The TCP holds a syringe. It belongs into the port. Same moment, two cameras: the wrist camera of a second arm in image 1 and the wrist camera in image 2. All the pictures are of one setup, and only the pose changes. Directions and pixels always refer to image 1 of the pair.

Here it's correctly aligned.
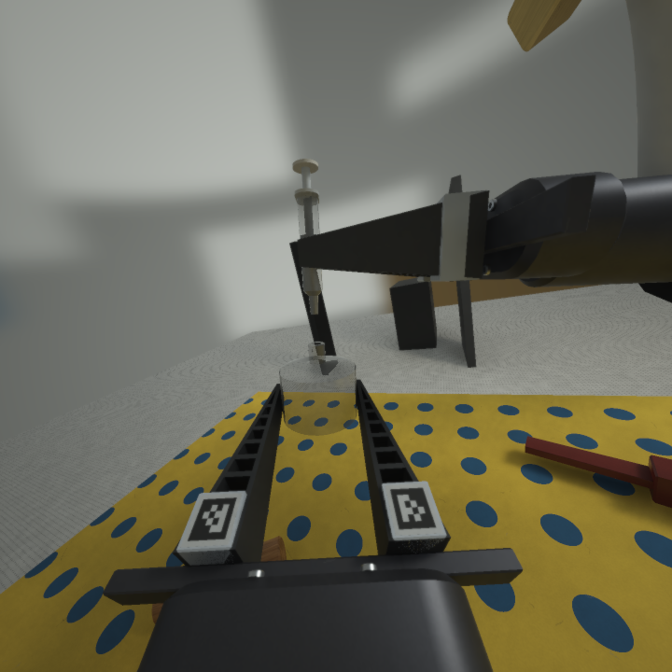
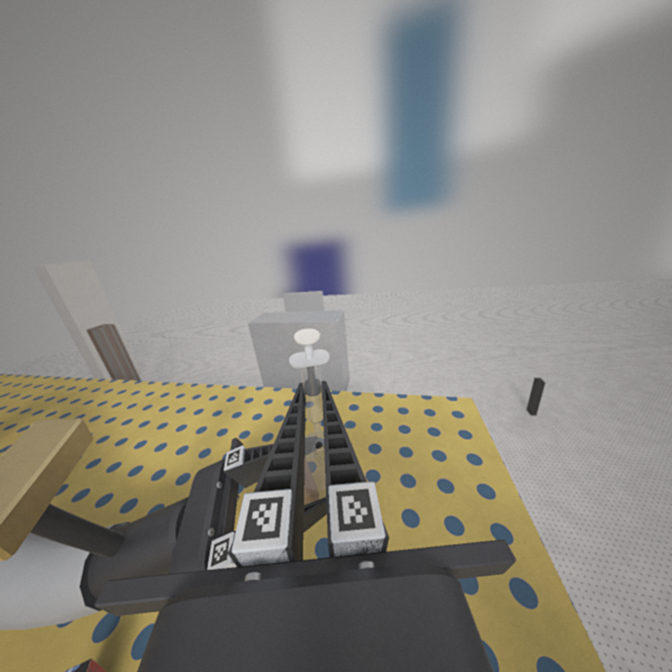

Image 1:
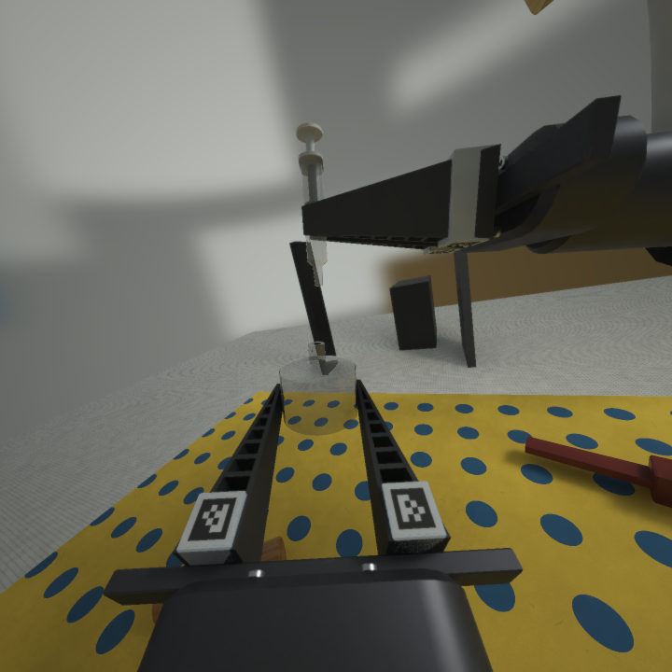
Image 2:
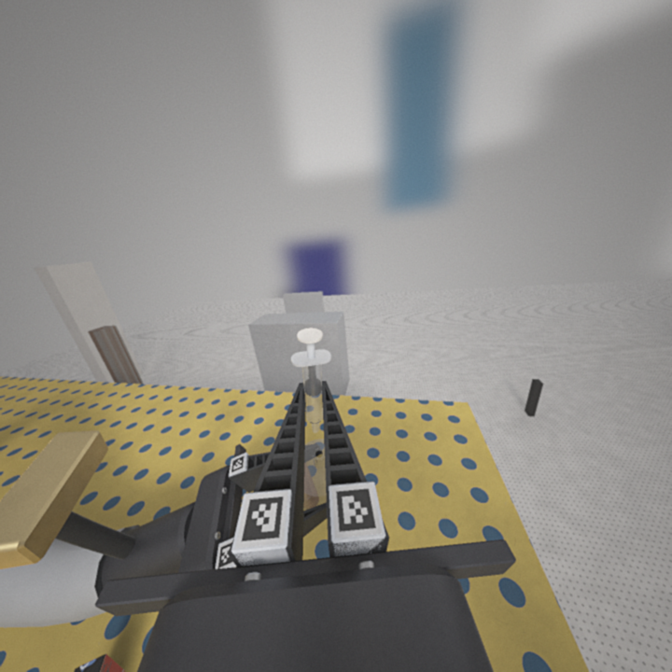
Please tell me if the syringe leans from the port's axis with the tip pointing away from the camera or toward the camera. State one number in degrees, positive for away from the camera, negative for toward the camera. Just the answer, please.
-2

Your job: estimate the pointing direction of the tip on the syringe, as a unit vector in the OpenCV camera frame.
[0.06, 0.98, 0.18]

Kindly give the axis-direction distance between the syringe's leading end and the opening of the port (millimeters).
35.0
